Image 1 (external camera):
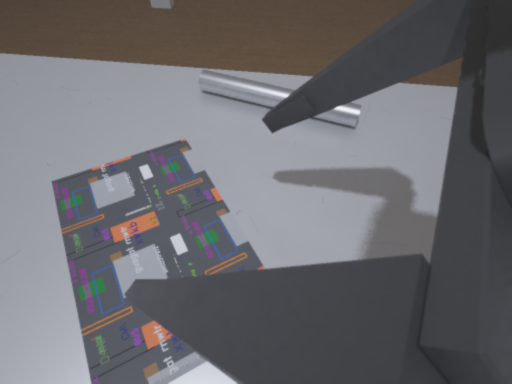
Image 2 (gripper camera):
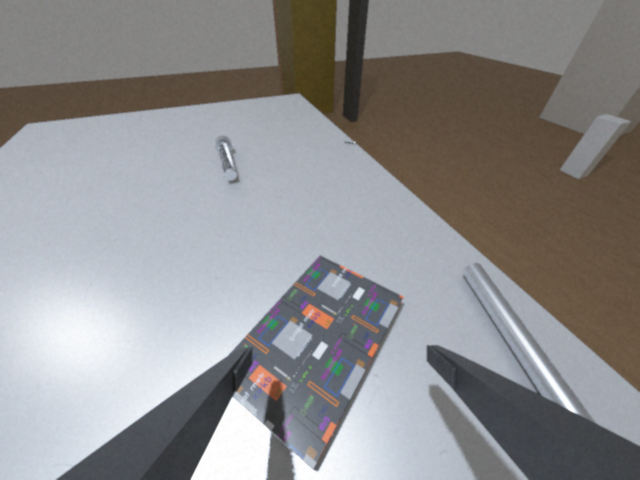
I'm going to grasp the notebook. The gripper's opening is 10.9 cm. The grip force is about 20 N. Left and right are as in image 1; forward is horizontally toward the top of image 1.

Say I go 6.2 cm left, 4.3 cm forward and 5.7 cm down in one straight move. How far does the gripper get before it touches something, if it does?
About 8.0 cm
